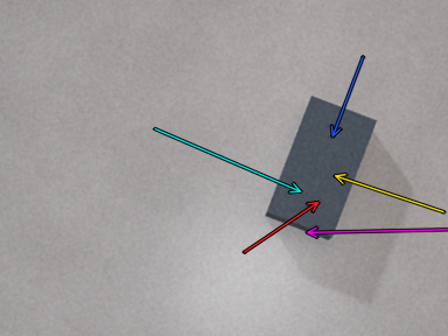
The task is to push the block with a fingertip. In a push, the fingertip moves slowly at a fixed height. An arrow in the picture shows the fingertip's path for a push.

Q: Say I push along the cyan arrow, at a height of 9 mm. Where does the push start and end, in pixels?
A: From (154, 128) to (300, 191)

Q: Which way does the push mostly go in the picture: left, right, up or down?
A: right

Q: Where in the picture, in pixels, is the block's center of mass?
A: (320, 169)

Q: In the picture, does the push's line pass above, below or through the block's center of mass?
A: Below it

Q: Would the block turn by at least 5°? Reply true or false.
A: true
